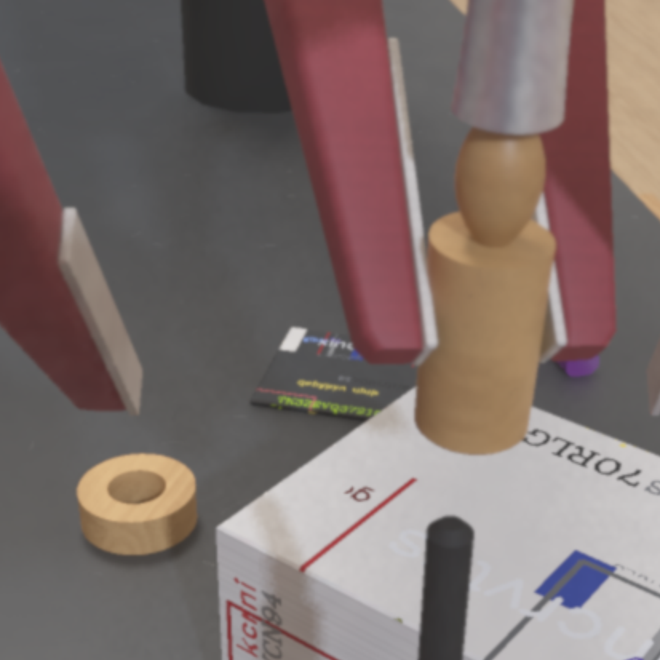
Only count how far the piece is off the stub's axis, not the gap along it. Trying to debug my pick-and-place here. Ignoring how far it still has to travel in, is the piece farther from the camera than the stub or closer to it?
Farther

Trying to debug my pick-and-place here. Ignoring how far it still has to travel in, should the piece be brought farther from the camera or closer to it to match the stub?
Closer

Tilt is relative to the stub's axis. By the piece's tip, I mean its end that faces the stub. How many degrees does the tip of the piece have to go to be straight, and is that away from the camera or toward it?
3°, toward the camera

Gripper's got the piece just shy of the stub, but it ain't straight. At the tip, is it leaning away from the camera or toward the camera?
Away

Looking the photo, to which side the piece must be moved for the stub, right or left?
Left
